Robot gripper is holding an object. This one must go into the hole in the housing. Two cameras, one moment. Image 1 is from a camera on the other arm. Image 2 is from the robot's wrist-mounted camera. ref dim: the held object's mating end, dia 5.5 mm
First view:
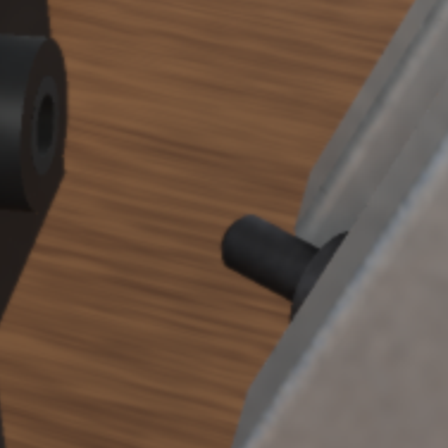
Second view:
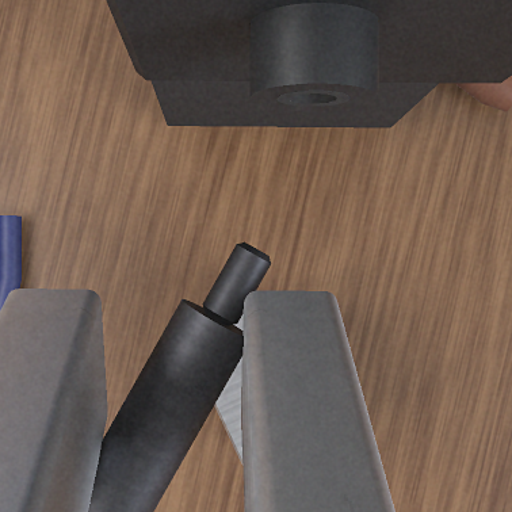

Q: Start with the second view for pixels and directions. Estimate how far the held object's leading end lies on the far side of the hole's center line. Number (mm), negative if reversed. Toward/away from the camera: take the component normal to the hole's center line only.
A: +5

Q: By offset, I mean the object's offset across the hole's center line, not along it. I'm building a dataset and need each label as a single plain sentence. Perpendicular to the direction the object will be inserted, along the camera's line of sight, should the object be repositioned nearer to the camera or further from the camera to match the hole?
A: It should be repositioned nearer to the camera.

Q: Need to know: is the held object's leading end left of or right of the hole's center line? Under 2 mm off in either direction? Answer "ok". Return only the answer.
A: left

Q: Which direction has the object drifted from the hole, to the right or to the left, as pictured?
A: It has drifted to the left.

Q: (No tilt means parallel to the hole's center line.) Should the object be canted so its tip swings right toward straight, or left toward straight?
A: Left
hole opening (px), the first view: [45, 125]
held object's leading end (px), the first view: [234, 237]
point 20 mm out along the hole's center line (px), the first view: [254, 143]
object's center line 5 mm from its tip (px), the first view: [276, 259]
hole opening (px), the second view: [313, 98]
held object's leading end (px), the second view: [256, 248]
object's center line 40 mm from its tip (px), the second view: [114, 500]
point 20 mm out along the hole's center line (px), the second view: [312, 253]
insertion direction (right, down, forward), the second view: [0.01, -1.00, 0.00]
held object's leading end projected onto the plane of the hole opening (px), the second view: [257, 107]
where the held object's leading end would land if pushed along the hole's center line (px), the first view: [31, 219]

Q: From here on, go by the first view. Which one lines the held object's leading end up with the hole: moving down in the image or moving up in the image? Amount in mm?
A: up, 9 mm

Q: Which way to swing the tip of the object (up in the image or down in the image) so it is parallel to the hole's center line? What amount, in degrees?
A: down, 19 degrees

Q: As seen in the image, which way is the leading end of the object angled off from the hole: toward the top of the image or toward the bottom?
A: top
